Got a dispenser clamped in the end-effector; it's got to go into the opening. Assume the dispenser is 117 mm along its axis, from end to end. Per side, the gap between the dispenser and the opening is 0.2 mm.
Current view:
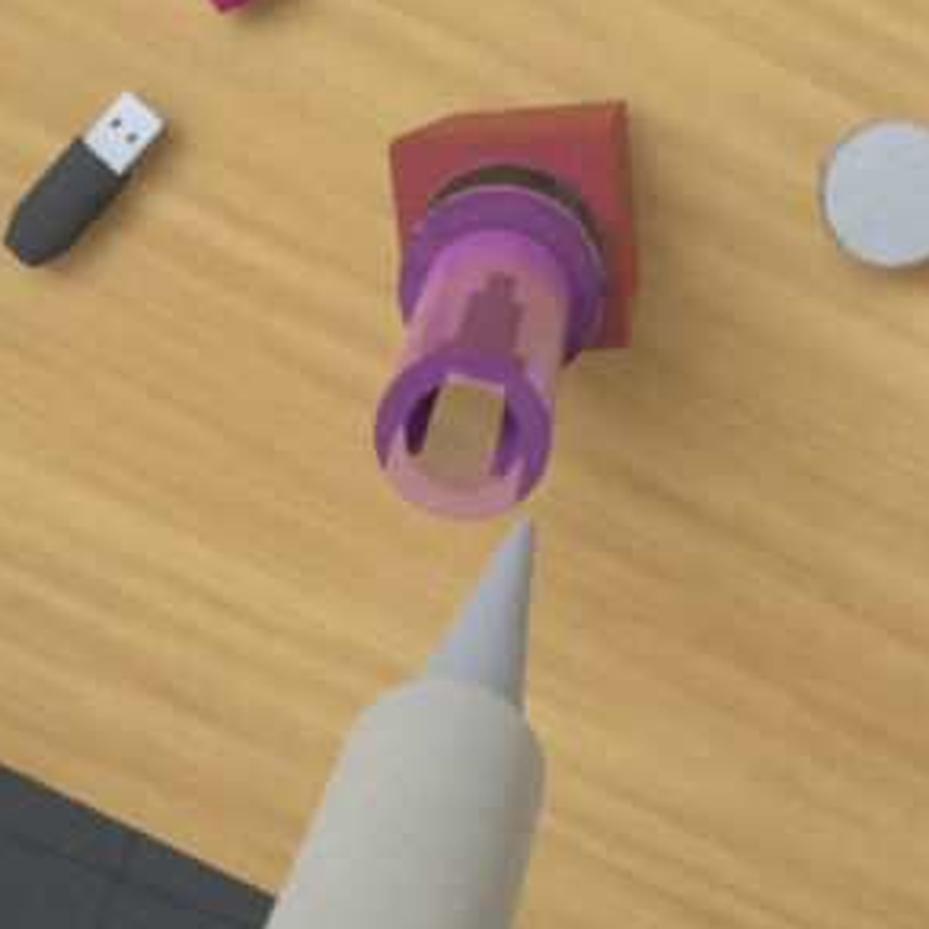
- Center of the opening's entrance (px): (462, 438)
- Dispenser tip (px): (524, 527)
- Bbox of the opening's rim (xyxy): [404, 382, 519, 492]
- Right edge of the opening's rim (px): (518, 449)
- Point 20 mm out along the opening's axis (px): (444, 505)
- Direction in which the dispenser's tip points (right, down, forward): [0.07, -0.38, 0.92]
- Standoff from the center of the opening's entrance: 6.2 mm
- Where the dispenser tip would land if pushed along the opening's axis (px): (527, 506)
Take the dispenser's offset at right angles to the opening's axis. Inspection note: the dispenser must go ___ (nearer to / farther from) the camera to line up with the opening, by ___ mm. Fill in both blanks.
Nearer to, 5.8 mm
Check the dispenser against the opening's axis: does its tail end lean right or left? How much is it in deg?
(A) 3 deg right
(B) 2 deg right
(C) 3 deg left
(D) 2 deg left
C
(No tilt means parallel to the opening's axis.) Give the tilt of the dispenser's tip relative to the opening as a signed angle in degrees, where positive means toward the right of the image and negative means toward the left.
+3°
